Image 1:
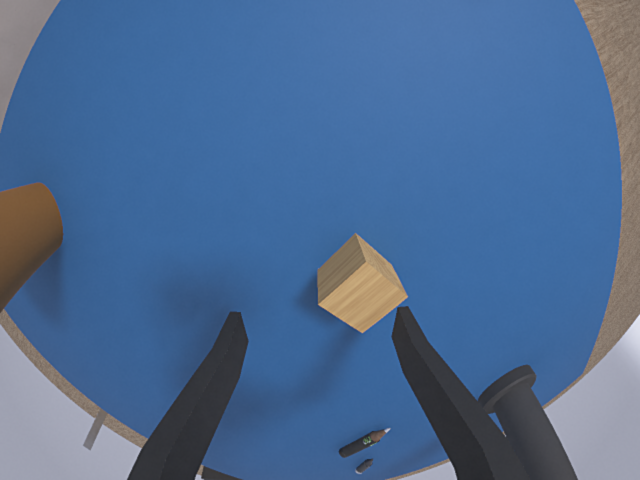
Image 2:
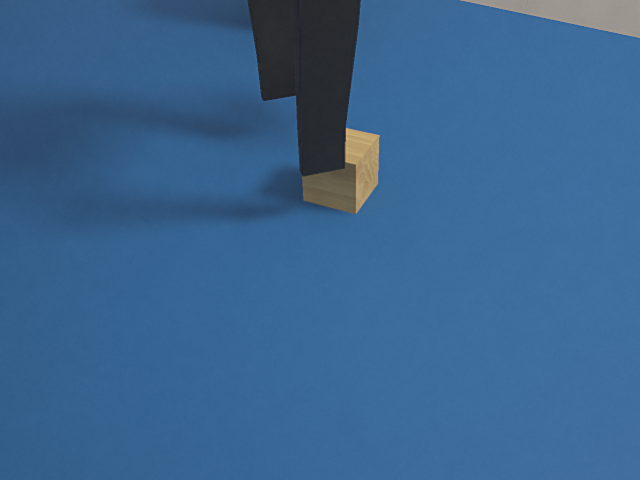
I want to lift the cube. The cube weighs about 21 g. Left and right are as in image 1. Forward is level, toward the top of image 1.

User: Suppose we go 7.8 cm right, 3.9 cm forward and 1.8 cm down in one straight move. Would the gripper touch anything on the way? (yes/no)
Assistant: yes
